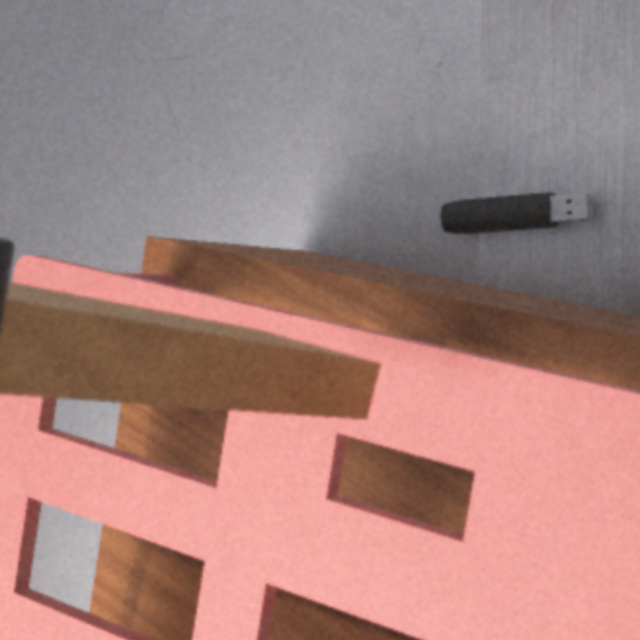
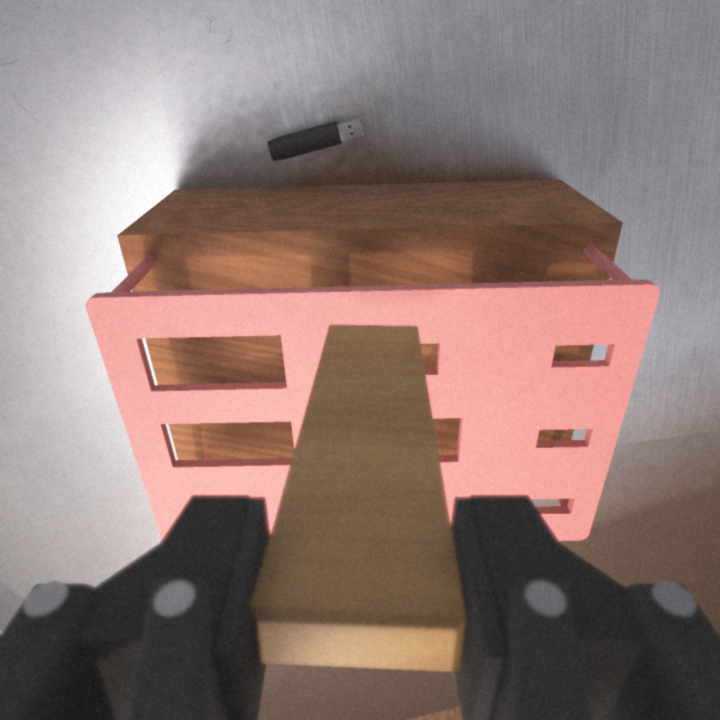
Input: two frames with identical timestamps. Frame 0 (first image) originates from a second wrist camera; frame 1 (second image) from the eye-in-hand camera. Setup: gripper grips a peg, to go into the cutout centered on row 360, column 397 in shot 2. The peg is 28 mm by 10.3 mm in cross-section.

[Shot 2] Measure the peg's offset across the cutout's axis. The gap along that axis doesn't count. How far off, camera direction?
23.1 mm too close to the camera.

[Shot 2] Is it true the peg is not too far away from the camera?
Yes

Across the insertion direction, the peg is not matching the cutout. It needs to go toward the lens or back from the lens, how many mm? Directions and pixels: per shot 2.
Back from the lens, 23.1 mm.

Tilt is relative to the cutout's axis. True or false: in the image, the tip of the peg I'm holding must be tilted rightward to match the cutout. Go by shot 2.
False

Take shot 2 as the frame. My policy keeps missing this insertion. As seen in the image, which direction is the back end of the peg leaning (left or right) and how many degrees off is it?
Left, 1.7 degrees

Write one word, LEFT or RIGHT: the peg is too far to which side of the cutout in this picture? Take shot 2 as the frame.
LEFT

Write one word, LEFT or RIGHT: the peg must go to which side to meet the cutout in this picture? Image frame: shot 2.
RIGHT

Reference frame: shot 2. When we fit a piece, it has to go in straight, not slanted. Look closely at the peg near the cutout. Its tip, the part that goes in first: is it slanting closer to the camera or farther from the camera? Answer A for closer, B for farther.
B
